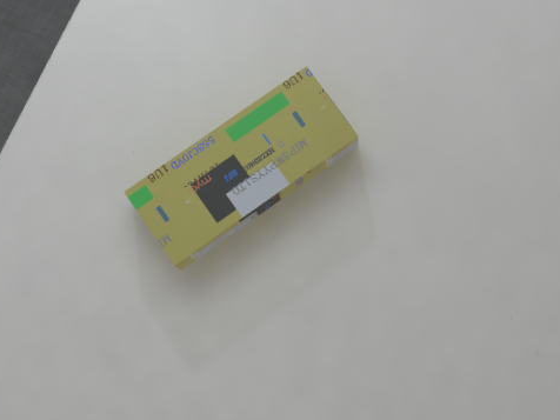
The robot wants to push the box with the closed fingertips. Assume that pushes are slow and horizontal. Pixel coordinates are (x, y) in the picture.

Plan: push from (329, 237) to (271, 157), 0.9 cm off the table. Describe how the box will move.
It slides, and turns counterclockwise by about 20° (seen from above).
